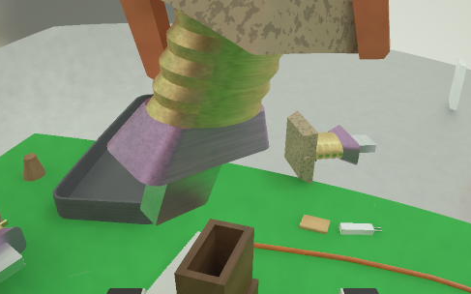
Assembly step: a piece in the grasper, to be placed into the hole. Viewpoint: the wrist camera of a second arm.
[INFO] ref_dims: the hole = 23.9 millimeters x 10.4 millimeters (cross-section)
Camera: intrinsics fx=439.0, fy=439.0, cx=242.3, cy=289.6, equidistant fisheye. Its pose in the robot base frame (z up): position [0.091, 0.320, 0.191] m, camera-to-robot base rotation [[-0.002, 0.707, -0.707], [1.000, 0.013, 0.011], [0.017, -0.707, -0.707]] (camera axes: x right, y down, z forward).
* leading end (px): (174, 207)
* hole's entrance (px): (216, 248)
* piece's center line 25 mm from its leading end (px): (196, 140)
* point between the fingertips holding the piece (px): (262, 63)
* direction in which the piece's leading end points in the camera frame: [-0.33, 0.59, 0.74]
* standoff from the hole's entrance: 13.9 mm
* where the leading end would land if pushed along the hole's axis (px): (177, 243)
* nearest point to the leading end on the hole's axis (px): (215, 212)

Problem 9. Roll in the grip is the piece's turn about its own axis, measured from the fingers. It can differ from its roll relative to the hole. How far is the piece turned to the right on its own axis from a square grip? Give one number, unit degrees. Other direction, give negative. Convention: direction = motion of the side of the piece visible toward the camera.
-24

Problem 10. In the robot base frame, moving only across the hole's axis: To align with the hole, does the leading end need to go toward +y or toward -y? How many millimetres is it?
12.8 mm +y

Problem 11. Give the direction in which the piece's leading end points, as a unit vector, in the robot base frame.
[-0.10, -0.32, -0.94]

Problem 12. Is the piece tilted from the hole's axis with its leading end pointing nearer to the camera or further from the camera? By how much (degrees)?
8° further

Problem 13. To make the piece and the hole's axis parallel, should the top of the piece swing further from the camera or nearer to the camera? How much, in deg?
8° further

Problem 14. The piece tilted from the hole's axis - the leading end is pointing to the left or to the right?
left

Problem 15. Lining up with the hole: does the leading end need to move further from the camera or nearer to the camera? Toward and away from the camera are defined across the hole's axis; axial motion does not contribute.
nearer

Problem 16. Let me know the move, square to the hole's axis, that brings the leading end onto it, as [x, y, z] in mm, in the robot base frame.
[2.8, 12.8, 0.0]

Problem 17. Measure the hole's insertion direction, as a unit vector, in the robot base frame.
[0.00, 0.00, -1.00]

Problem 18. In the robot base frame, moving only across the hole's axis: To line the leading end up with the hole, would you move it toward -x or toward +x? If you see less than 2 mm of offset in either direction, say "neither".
+x

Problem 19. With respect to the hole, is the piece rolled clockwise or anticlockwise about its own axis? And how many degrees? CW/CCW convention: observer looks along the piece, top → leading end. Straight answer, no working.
24° clockwise
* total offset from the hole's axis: 13.0 mm
